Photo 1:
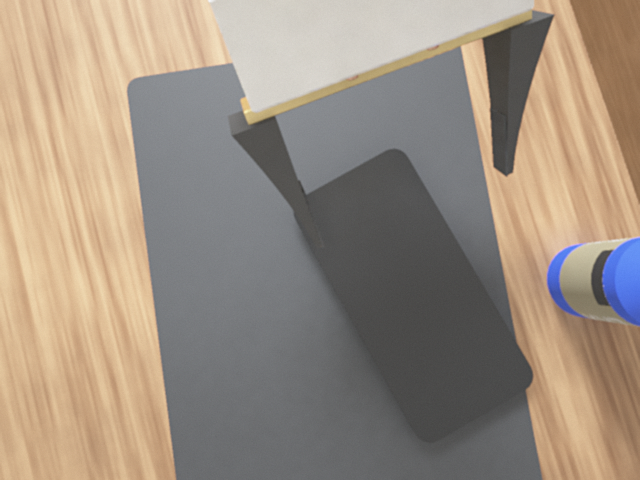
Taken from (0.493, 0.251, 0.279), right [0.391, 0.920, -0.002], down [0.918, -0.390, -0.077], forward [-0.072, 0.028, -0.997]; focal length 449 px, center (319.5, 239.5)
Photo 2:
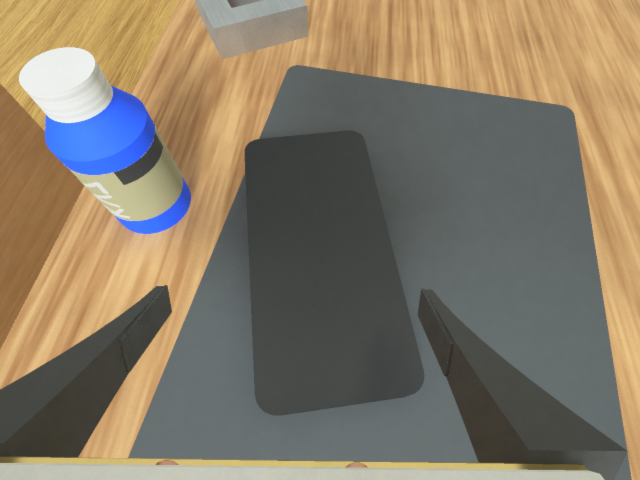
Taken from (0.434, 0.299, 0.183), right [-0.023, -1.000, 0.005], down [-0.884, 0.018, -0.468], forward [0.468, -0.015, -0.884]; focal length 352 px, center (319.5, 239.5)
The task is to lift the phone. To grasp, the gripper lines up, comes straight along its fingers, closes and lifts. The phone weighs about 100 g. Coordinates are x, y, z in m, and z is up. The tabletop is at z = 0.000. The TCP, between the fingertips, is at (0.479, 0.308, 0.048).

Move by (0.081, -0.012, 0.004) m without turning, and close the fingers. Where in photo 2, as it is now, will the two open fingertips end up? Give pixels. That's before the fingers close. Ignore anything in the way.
(220, 138) and (419, 141)

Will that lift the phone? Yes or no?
No

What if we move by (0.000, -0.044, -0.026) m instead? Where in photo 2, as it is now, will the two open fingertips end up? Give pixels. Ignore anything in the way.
(286, 314) and (499, 317)

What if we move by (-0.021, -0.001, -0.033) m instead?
(192, 365) and (410, 368)

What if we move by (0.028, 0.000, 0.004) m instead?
(178, 232) and (411, 235)

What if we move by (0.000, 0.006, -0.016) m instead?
(169, 310) and (395, 313)
